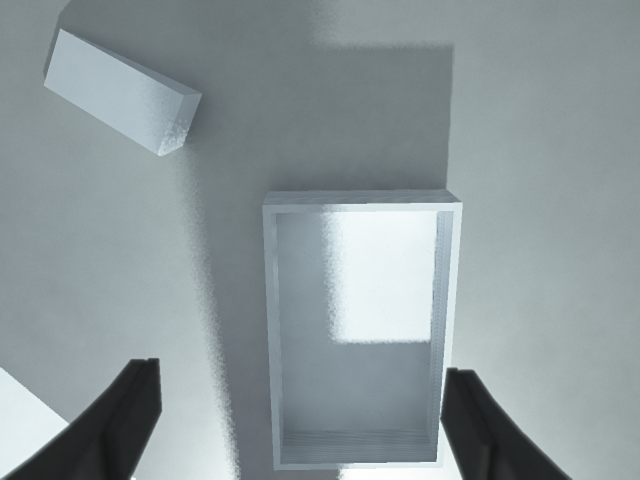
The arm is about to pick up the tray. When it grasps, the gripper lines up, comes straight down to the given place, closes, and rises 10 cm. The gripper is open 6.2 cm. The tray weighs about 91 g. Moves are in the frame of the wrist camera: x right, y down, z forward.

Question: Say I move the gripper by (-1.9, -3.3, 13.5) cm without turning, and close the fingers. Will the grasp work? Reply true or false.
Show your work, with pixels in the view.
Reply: Open fingertips: (208, 237) and (337, 241)
Their height above the table: 3.5 cm
Way in: clear.
Between the pads: nothing. They close 0.3 cm short of it.
Answer: false

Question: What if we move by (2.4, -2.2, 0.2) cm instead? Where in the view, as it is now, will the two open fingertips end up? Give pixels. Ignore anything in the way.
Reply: (270, 281) and (545, 291)

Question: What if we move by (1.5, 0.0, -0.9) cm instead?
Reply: (224, 397) and (529, 406)

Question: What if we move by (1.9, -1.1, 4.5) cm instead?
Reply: (268, 307) and (469, 314)
